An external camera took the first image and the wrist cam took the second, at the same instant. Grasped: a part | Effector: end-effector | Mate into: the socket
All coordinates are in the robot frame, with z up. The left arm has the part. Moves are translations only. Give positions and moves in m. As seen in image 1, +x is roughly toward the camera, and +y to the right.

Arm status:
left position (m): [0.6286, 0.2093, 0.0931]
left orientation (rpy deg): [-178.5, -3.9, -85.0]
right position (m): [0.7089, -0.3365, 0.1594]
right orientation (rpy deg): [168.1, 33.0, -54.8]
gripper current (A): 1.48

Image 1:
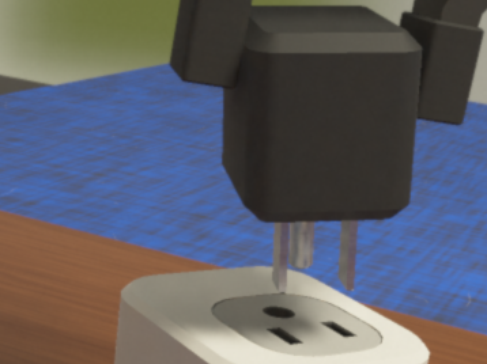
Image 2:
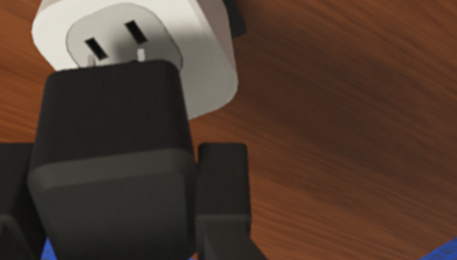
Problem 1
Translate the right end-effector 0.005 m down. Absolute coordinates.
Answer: [0.7089, -0.3365, 0.1544]
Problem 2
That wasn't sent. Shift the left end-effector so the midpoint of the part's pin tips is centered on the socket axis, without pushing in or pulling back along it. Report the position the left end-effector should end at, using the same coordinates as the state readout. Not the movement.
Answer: [0.6289, 0.2085, 0.0931]
